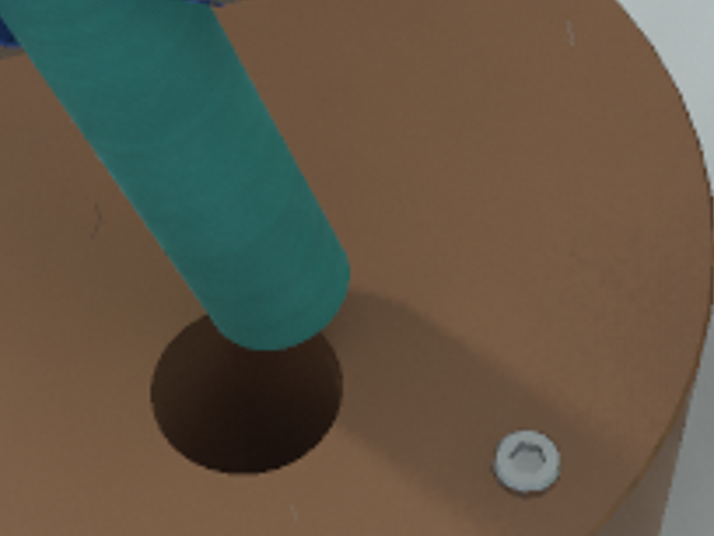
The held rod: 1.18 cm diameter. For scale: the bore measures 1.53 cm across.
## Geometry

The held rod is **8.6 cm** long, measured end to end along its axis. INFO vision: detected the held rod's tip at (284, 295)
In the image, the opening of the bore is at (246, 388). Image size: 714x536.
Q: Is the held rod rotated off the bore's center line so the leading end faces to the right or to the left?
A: right
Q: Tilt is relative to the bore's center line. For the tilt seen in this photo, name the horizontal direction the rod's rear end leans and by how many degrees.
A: Left, 14°
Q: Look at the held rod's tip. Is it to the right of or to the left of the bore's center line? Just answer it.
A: right
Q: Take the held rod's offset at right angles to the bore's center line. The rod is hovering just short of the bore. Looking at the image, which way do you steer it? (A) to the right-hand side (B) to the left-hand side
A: B
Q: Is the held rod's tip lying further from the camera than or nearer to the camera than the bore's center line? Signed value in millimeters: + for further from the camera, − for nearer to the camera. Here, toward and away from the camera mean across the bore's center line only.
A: 6
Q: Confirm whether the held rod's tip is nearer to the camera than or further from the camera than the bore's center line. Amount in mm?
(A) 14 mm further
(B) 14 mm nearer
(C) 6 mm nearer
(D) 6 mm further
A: D
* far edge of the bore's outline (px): (234, 306)
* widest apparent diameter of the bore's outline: 193 px
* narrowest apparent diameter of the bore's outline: 168 px
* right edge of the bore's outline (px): (342, 373)
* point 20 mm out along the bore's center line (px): (222, 252)
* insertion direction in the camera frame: [0.03, 0.44, 0.90]
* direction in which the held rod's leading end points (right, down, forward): [0.27, 0.43, 0.86]
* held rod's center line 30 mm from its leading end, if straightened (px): (253, 60)
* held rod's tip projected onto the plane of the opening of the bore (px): (287, 311)
